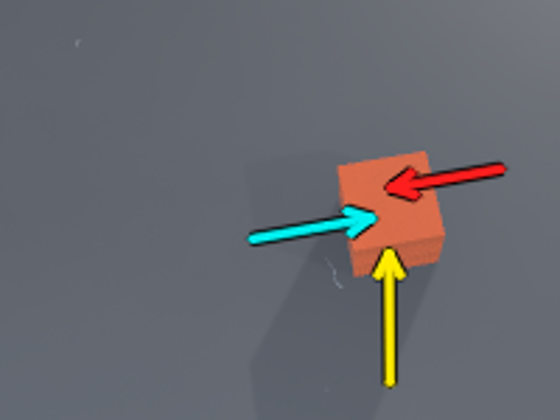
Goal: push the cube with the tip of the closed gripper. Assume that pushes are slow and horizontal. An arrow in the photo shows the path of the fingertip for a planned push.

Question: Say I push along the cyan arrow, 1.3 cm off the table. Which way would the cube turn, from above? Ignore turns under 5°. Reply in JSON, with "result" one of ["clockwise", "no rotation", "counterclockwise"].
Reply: {"result": "no rotation"}
